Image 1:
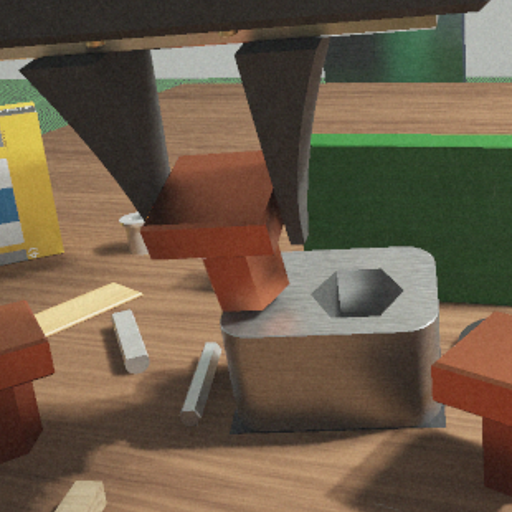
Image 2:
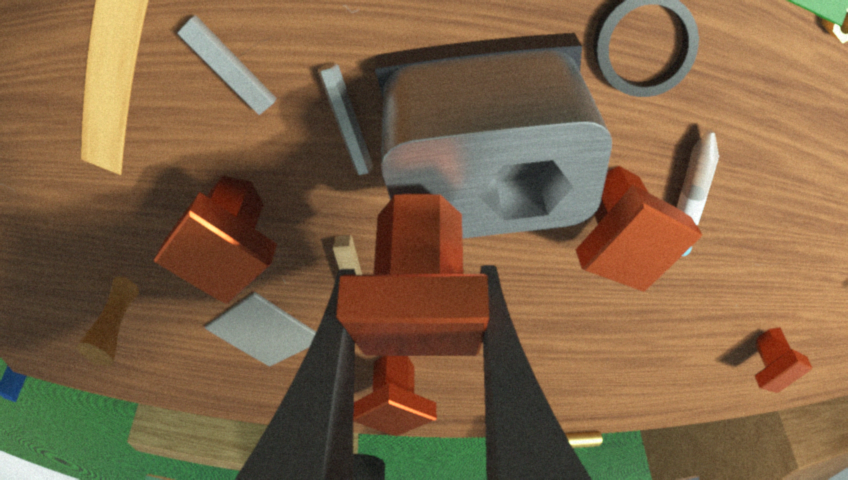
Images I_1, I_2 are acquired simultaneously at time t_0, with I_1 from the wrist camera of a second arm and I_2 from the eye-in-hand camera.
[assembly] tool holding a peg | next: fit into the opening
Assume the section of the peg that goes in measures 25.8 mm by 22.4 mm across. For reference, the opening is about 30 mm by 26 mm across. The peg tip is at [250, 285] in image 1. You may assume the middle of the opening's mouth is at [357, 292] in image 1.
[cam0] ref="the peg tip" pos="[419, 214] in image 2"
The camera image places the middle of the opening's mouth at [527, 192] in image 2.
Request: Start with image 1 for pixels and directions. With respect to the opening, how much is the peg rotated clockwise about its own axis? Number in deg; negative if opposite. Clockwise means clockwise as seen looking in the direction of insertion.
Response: 5
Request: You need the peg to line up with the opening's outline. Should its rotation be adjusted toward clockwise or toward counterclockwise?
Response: It should be adjusted toward counterclockwise.
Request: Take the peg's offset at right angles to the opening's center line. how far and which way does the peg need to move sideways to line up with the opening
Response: 33 mm right
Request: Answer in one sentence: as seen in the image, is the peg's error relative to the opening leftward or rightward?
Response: Its error is leftward.
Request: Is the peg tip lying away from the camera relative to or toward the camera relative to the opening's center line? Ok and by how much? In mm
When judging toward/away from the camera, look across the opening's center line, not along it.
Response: 6 mm away
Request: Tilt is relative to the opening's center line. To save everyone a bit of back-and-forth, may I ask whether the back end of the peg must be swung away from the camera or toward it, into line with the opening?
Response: Away
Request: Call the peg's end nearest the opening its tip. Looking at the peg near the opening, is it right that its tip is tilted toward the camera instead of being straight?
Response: No
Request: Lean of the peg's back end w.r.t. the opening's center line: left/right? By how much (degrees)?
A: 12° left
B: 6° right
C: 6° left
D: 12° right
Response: C
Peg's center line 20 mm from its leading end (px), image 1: [234, 237]
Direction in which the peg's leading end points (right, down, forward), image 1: [0.14, 0.79, 0.59]
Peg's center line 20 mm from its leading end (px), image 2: [418, 275]
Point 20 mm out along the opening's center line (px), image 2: [539, 244]
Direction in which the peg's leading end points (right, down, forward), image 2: [0.02, -0.89, 0.46]
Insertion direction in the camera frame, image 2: [-0.04, -0.81, 0.59]
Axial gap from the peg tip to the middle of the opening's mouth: 4 mm
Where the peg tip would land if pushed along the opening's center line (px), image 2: [419, 204]
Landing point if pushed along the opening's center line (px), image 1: [252, 296]
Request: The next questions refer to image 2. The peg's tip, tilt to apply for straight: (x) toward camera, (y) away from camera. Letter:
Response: y
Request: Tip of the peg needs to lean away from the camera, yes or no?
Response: Yes
